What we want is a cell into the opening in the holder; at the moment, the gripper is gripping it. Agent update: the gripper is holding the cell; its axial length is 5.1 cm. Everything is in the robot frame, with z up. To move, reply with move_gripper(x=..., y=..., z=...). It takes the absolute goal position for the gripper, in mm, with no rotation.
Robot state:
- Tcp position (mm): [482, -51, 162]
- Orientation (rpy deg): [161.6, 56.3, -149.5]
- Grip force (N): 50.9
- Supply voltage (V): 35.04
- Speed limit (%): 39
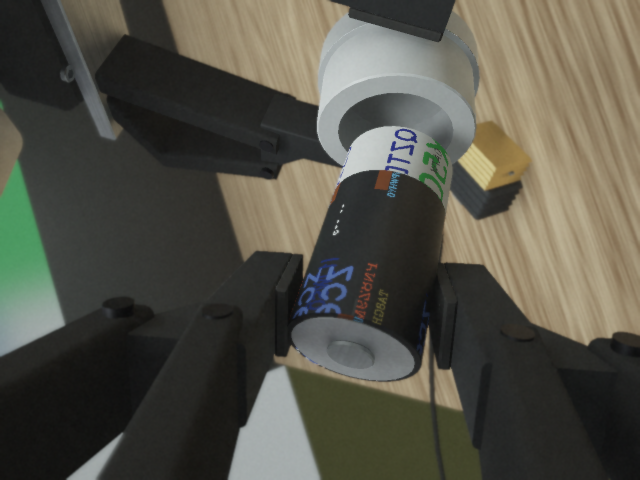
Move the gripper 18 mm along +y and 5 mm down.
move_gripper(x=482, y=-33, z=157)
